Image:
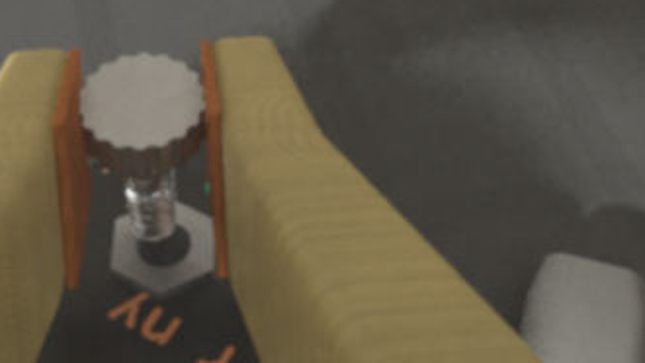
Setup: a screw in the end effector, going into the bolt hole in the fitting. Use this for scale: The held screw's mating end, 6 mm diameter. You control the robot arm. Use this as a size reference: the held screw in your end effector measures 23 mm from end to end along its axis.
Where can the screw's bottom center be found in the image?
(153, 222)
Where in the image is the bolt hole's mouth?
(163, 243)
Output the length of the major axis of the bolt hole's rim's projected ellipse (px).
56 px
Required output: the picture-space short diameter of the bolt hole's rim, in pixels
46 px
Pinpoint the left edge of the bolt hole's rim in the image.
(135, 246)
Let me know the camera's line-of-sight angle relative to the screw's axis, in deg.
37 deg
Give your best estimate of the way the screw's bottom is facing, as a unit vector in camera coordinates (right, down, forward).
[0.02, 0.74, 0.67]
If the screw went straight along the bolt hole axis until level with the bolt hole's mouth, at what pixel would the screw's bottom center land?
(154, 230)
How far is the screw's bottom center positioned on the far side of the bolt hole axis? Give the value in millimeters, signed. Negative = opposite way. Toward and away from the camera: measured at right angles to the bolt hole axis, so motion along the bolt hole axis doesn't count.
2.2
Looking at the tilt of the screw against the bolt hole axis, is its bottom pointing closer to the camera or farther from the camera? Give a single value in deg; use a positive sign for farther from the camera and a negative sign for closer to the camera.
0
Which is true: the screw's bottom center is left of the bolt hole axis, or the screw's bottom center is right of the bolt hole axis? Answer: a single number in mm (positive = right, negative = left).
-1.0
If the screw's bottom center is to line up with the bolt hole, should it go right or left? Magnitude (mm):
right, 1.0 mm
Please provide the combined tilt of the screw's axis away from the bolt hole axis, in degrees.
0 deg
